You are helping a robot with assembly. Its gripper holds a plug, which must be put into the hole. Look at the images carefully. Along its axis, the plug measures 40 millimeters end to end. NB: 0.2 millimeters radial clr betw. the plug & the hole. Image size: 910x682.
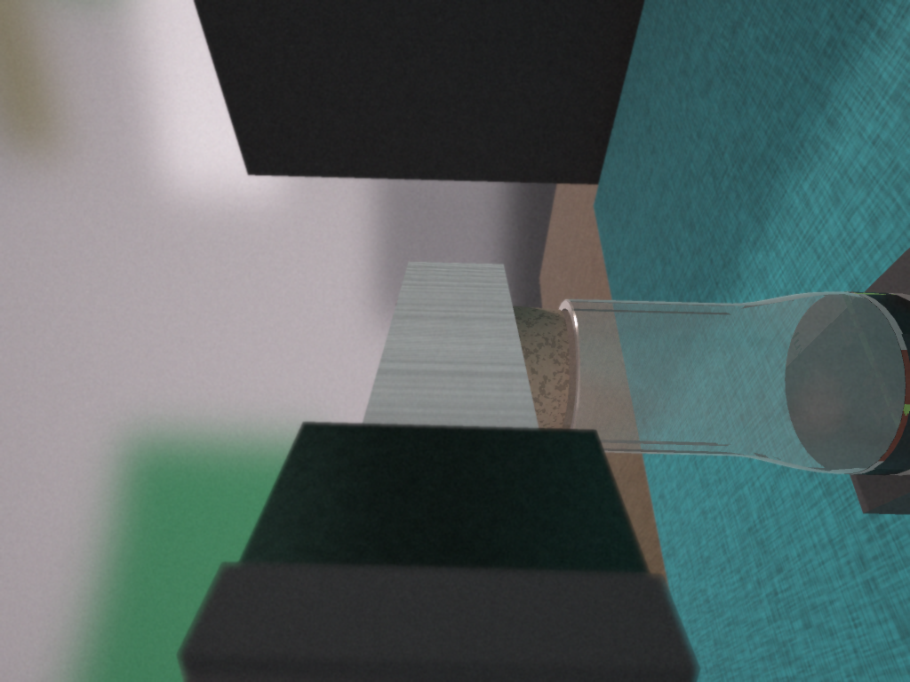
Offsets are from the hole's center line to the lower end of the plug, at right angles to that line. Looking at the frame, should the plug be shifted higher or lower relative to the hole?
Lower
